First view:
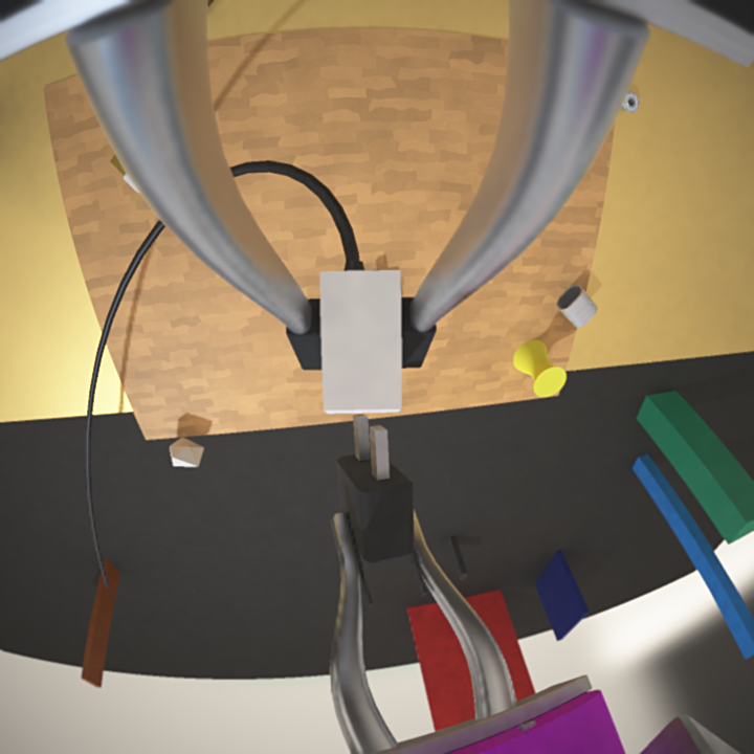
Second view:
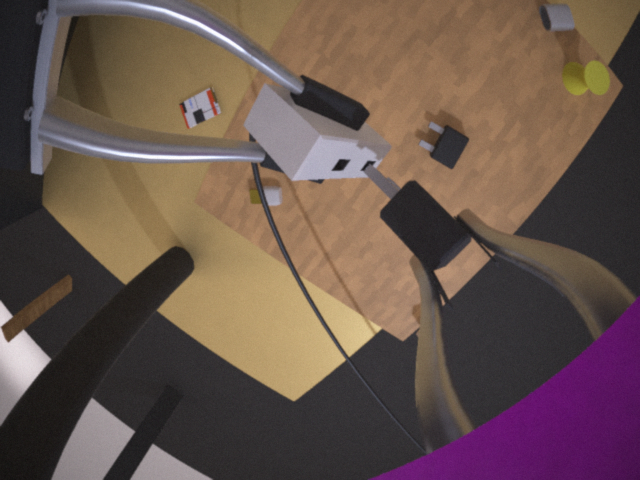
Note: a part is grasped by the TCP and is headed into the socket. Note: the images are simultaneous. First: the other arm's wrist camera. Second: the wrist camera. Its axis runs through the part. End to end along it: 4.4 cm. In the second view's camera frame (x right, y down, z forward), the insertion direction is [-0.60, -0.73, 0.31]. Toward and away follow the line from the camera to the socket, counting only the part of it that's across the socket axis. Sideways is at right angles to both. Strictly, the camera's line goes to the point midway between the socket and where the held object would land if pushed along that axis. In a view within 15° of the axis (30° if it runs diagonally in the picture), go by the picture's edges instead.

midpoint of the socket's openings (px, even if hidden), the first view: (356, 389)
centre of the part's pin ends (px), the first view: (368, 420)
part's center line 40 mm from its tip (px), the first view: (374, 526)
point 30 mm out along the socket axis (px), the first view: (358, 473)
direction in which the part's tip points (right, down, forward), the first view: [-0.05, -0.99, -0.12]
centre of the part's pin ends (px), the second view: (378, 175)
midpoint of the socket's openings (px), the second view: (355, 165)
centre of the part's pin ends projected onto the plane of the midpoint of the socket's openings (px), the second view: (361, 158)
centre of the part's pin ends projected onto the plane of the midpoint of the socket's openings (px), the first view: (367, 389)
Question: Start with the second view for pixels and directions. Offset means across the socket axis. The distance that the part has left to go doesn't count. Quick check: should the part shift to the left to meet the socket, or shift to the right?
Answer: It should shift to the left.
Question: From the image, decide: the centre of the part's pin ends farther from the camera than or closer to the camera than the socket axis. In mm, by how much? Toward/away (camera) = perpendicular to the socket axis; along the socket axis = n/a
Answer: closer, 1.0 mm
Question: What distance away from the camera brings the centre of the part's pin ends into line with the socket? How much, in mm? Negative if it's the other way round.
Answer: 1.0
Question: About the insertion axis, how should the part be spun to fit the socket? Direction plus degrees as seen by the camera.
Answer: CCW 15°
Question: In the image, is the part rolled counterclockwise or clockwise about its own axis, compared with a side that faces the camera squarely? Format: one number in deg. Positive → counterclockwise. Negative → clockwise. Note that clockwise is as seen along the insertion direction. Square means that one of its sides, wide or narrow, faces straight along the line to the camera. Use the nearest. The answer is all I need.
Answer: 4
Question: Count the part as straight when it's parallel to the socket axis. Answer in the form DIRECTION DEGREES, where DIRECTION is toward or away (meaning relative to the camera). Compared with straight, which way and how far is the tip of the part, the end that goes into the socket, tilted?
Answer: away 3
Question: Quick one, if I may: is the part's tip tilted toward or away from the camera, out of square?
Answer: Away
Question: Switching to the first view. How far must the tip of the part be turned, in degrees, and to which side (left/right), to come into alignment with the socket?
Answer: 2 degrees, right
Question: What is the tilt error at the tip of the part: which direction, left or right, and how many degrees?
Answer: Left, 2°
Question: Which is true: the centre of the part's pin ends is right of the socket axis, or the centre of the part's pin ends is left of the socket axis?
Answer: right
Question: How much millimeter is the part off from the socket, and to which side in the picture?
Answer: 3.8 mm to the right
